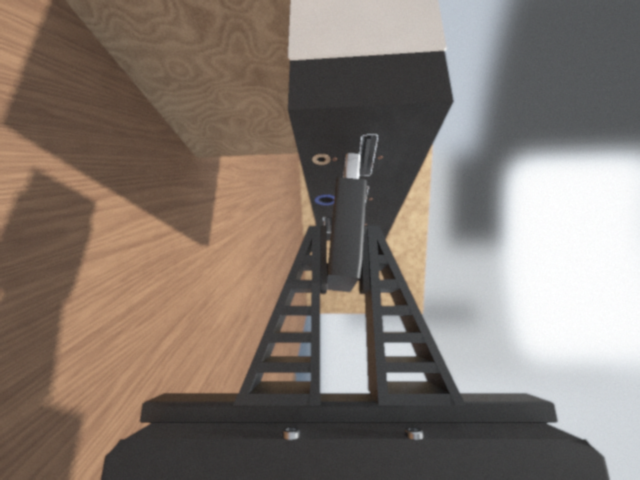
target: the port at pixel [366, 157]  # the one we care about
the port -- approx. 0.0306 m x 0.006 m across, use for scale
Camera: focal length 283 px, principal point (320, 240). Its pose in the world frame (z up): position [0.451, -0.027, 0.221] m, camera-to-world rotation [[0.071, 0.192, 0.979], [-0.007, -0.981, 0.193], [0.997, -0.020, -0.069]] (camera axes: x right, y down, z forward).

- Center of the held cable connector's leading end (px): (349, 175)
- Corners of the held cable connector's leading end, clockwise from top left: (346, 152), (360, 153), (351, 192), (340, 191)
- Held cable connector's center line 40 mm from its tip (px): (342, 267)
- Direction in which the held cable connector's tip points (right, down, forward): [0.10, -0.94, 0.33]
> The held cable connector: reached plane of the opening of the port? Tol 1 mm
No
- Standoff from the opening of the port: 10.2 mm
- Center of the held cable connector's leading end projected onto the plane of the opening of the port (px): (348, 154)
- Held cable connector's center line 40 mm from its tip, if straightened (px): (352, 268)
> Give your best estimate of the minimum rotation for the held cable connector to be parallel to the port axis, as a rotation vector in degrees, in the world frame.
[-6, 1, 2]
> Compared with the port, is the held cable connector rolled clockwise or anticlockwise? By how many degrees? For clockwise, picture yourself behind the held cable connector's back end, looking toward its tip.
Clockwise, 4°
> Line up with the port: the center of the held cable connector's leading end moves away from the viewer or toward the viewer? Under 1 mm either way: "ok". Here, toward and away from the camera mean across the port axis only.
Away
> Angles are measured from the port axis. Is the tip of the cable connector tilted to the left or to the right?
The tip is tilted to the right.
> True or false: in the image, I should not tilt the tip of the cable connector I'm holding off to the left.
False
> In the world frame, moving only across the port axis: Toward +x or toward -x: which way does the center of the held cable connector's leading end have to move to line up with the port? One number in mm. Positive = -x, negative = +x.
-3.1
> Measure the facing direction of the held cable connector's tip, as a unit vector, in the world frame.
[0.15, 0.98, 0.10]
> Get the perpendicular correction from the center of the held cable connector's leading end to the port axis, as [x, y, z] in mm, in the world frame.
[3.1, -0.4, 7.9]
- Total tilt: 6°
